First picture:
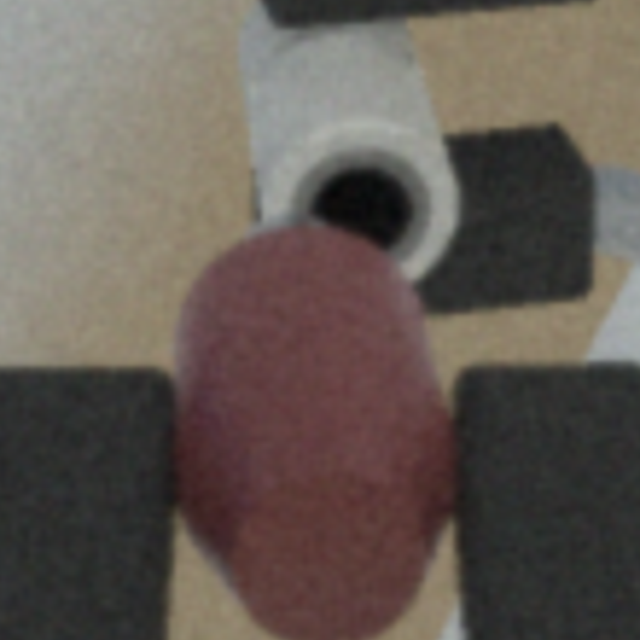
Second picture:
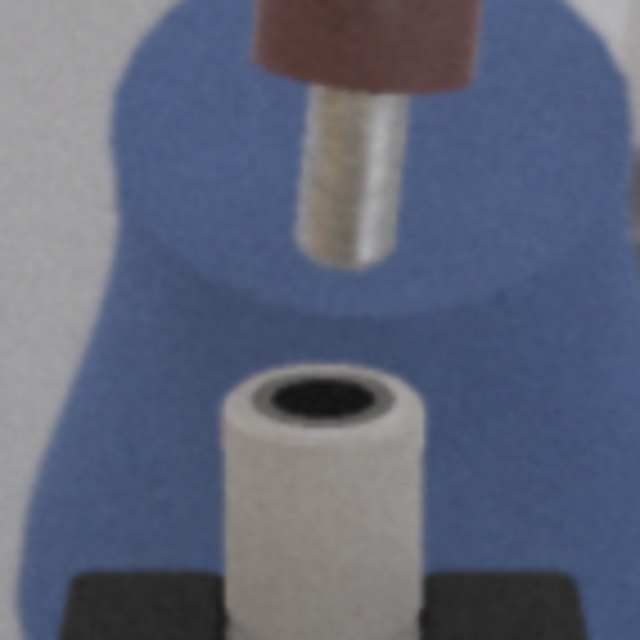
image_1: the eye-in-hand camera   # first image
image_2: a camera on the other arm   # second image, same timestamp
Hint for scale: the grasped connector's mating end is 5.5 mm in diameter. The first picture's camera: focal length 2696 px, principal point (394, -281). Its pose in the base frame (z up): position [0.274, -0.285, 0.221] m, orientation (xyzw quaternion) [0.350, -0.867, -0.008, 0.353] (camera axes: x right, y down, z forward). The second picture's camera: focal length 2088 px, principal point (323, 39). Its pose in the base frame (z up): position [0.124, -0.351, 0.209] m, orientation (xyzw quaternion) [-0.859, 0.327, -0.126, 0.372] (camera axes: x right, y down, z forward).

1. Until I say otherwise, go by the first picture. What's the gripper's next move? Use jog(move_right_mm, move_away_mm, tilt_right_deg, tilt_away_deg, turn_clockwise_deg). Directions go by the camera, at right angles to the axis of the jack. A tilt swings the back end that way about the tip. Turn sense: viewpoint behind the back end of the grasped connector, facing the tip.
jog(4.2, 1.8, 0, 6, 0)
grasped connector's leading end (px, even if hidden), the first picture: (288, 255)
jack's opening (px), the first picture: (360, 212)
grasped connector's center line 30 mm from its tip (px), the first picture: (326, 539)
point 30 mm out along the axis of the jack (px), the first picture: (430, 527)
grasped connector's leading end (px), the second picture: (342, 259)
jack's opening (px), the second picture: (323, 399)
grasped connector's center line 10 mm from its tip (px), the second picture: (360, 84)
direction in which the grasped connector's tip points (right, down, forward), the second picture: [-0.10, 0.98, 0.20]
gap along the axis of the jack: 6.5 mm
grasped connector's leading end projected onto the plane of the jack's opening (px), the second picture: (342, 368)
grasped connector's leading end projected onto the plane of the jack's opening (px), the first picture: (279, 199)

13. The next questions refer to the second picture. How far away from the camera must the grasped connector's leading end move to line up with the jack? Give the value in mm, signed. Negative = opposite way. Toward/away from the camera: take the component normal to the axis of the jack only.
-4.5
